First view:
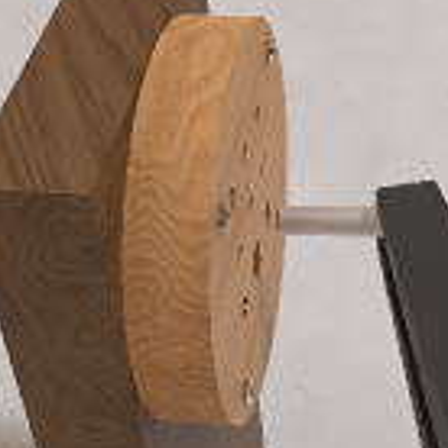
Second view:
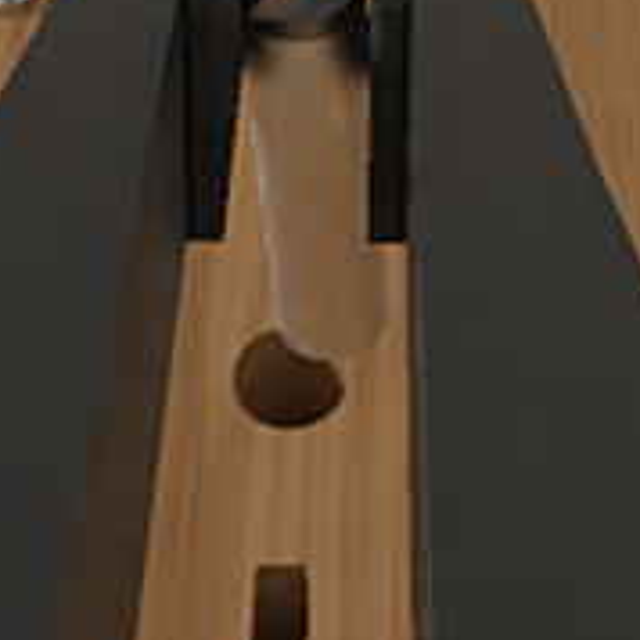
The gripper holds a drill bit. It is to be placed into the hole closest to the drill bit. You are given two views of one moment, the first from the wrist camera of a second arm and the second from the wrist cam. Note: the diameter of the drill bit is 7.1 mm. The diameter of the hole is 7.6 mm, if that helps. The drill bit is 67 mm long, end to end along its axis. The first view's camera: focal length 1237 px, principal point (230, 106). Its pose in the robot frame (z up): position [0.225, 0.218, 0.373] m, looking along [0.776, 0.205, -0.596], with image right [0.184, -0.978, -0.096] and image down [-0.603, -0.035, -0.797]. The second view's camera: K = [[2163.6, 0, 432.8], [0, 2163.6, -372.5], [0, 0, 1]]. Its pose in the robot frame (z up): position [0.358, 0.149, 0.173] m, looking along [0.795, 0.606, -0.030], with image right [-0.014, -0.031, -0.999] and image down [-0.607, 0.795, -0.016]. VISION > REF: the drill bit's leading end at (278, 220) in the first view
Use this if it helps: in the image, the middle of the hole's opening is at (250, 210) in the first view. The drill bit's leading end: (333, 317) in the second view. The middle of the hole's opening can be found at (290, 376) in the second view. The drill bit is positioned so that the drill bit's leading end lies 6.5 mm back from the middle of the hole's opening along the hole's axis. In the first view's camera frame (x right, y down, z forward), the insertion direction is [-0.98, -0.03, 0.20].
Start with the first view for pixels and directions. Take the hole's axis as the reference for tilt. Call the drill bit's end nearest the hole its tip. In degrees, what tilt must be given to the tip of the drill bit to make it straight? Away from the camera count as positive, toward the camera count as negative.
-3°

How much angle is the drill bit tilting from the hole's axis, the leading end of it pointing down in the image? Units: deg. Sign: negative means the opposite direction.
2

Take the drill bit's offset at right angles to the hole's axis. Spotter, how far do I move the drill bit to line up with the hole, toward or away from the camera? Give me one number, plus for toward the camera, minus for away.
+1.8 mm

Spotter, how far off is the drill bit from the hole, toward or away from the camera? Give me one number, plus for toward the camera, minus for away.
-1.8 mm

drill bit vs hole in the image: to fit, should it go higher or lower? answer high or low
high

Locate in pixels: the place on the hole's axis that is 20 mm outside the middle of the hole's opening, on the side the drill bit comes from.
(334, 214)

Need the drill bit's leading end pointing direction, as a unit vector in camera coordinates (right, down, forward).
[-0.97, 0.01, 0.24]

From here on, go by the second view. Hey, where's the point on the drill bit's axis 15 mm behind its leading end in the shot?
(318, 164)

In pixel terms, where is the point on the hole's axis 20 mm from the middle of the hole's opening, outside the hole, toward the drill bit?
(287, 178)

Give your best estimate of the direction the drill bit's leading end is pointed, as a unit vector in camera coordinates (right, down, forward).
[0.03, 0.79, 0.61]

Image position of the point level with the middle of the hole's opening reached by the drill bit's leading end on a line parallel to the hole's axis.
(332, 377)

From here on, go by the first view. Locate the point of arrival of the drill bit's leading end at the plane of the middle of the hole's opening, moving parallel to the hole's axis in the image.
(251, 218)

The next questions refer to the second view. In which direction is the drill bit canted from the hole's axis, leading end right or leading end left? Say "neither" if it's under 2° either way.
Right
